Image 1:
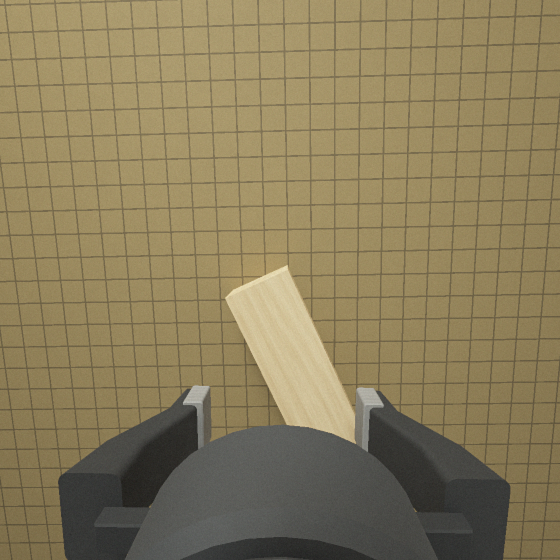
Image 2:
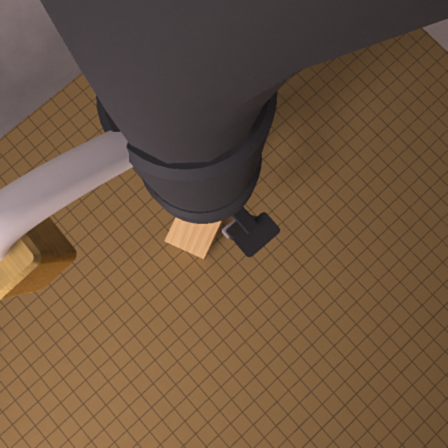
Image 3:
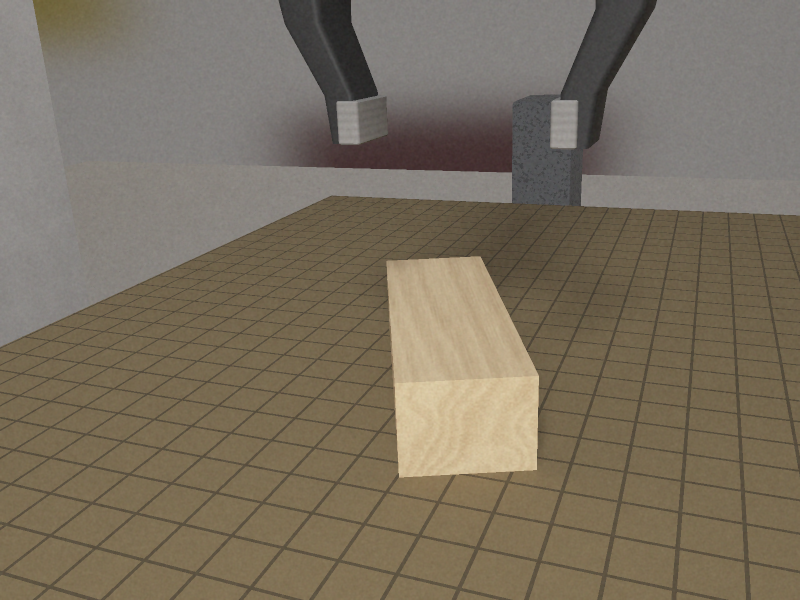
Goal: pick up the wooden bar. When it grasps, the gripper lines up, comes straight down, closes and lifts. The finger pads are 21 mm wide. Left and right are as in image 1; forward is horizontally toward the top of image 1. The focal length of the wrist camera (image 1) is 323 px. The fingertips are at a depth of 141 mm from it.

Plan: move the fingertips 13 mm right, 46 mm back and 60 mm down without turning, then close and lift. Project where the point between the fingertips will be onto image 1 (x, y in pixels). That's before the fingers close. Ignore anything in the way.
(302, 430)

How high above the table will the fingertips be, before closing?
34 mm

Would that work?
No.

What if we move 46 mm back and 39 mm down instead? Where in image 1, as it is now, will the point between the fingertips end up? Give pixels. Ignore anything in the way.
(283, 451)

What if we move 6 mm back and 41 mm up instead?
(282, 500)
